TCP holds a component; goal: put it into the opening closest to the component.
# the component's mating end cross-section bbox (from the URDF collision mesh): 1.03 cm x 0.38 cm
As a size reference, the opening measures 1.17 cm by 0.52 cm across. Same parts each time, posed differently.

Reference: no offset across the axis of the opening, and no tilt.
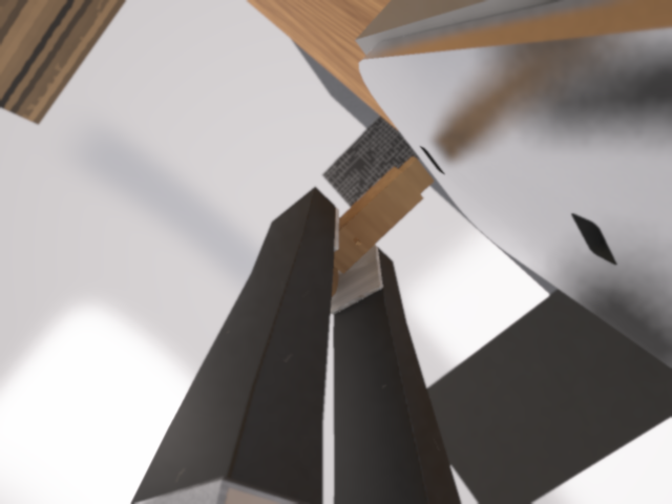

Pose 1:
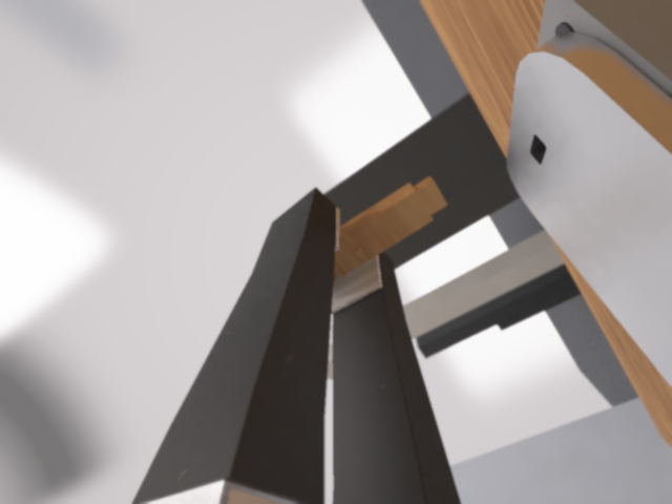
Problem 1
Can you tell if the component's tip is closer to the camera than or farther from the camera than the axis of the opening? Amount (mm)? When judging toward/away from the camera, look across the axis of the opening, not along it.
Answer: 1.6 mm farther
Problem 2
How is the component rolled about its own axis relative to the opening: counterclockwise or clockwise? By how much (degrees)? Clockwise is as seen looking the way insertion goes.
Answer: 36 degrees counterclockwise
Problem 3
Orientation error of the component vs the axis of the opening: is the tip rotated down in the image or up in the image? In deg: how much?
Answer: 0 degrees
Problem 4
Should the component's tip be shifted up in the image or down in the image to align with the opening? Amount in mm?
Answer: 5.1 mm down
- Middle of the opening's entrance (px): (537, 150)
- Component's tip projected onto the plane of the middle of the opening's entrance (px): (525, 135)
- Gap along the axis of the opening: 26.7 mm
